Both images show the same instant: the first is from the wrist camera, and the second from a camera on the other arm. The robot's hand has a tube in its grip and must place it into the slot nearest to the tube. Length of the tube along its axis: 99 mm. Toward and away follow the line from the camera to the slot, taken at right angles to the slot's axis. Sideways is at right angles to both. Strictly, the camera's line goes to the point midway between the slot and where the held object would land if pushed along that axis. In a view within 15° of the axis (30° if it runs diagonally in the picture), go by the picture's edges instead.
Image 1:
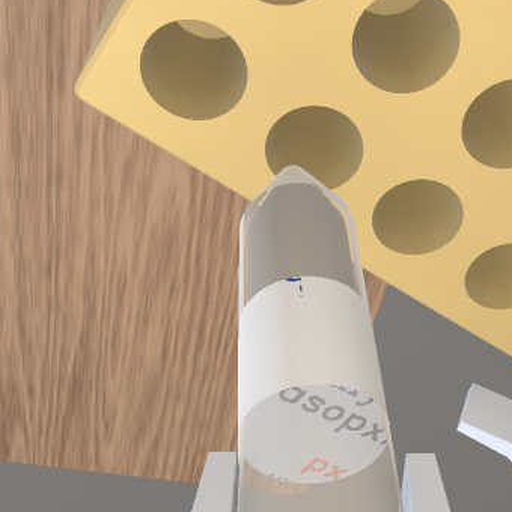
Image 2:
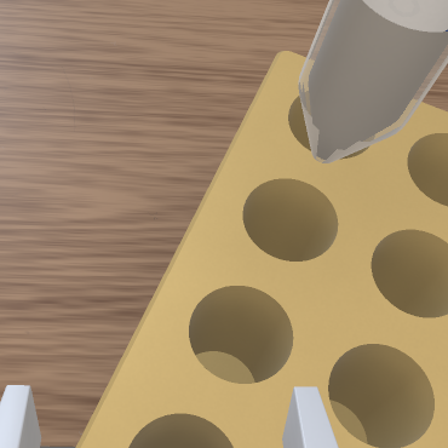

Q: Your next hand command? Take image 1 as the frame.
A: Swing the tube's tail end 3° to the left, pivoting on its tip. Move the tube 5.0 mm to the right and 5.0 mm away from the viewer. Then push it straight in.
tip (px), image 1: (292, 176)
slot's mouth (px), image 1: (314, 150)
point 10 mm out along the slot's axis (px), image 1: (315, 173)
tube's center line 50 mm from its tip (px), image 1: (305, 330)
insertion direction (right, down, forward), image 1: [-0.04, -0.69, 0.73]
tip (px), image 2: (324, 152)
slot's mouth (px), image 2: (290, 218)
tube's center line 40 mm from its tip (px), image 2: (394, 20)
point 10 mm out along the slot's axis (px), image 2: (300, 196)
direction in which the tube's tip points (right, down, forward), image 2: [-0.10, 0.39, 0.91]
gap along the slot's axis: 19.0 mm
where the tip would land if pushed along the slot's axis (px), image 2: (303, 198)
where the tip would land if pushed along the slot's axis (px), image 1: (292, 132)
